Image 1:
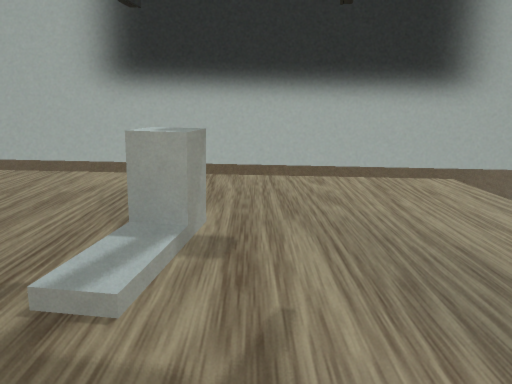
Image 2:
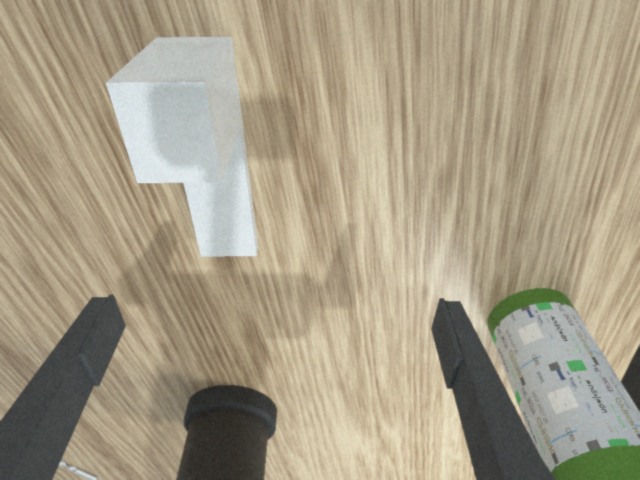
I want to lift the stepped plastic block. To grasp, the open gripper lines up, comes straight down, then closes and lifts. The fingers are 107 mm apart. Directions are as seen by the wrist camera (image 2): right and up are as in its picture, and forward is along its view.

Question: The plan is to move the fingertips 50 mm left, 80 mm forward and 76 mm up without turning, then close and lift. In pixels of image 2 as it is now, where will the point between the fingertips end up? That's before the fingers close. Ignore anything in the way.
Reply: [197, 141]

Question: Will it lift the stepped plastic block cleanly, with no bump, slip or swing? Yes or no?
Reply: Yes

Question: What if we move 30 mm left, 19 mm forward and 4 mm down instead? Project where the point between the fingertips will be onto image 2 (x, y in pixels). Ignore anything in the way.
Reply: [206, 315]

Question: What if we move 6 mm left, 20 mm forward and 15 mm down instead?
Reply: [268, 341]

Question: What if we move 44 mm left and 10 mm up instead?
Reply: [150, 283]

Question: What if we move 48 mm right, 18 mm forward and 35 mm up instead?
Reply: [407, 212]

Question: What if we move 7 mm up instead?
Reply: [278, 289]

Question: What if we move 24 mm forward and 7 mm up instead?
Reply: [284, 284]

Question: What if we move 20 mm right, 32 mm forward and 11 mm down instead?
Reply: [334, 326]

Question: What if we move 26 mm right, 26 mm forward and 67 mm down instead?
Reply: [349, 468]
